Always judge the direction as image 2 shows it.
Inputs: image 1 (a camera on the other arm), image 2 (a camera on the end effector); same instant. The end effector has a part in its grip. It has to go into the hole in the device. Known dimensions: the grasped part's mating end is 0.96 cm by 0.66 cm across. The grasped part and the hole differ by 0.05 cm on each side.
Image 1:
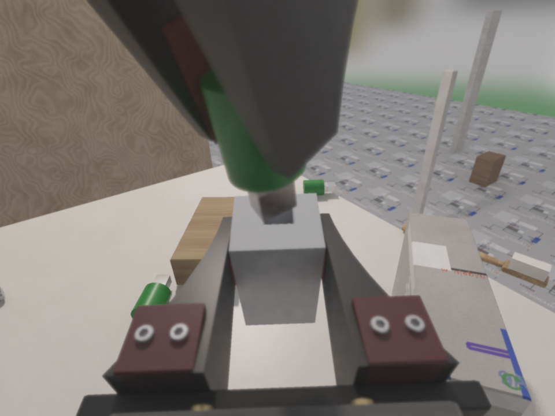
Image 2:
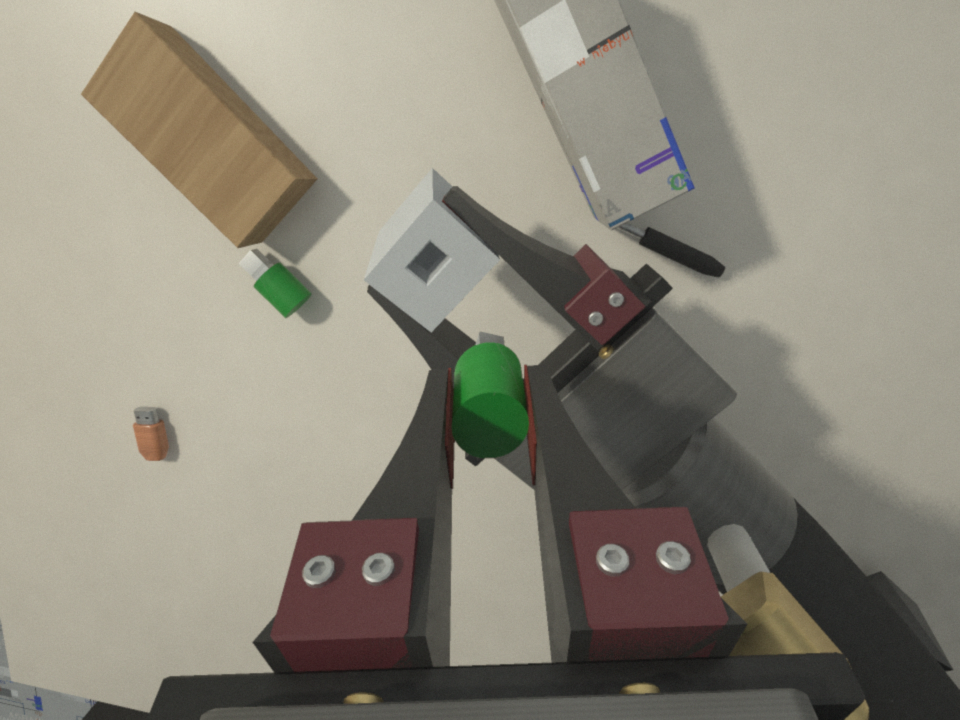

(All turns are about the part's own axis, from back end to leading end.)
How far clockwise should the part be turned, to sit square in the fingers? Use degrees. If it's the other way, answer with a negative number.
-17
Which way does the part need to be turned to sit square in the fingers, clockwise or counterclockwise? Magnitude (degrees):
17° counterclockwise
